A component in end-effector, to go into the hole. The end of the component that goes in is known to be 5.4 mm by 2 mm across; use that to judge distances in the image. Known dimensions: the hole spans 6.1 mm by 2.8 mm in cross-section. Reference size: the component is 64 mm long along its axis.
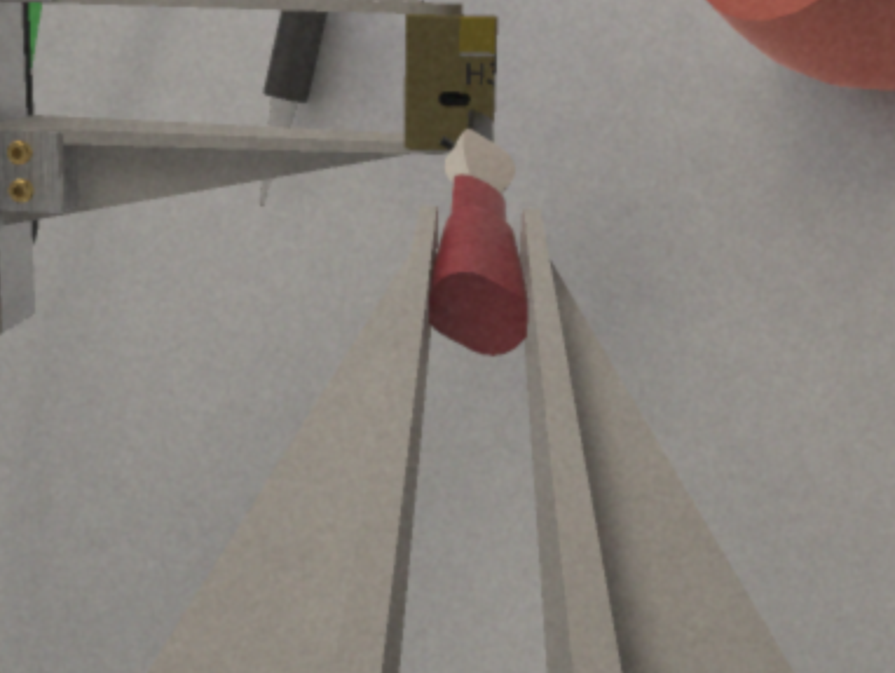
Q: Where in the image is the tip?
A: (480, 118)
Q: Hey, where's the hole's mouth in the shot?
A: (454, 99)
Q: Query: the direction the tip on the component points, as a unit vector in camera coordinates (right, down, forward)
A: [0.00, -0.36, 0.93]
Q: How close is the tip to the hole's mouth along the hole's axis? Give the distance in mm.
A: Can't tell exactly from nearly end-on: probably 0 to 12 mm. A look from the side would help.
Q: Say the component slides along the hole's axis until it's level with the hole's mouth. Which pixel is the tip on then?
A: (480, 116)
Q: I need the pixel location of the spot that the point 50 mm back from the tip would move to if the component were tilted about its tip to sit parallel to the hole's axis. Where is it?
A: (484, 172)
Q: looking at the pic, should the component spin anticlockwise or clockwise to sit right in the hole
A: anticlockwise
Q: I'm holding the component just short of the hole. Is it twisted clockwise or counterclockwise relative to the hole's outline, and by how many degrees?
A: Clockwise, 31 degrees.
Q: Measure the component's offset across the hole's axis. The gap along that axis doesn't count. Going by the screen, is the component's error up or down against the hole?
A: The error is down on the screen.
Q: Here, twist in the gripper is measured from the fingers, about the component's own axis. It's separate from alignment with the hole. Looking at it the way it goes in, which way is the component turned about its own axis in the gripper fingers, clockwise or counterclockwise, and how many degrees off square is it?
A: 31° clockwise
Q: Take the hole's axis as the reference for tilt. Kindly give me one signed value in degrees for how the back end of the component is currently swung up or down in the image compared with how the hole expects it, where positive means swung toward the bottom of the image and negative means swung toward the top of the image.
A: +13°
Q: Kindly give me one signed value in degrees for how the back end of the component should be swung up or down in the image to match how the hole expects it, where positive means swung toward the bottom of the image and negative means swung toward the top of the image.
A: -13°
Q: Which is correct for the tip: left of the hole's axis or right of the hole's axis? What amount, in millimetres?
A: Right, 4.9 mm
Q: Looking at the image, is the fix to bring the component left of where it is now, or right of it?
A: The fix is to bring it left.
